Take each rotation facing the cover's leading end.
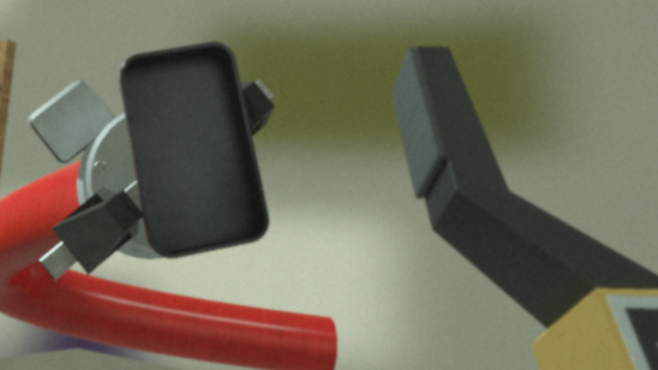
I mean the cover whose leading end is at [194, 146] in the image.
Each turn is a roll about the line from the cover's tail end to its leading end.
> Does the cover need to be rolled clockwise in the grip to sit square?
No
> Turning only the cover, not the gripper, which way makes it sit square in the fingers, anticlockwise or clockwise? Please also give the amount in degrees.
Anticlockwise, 29°
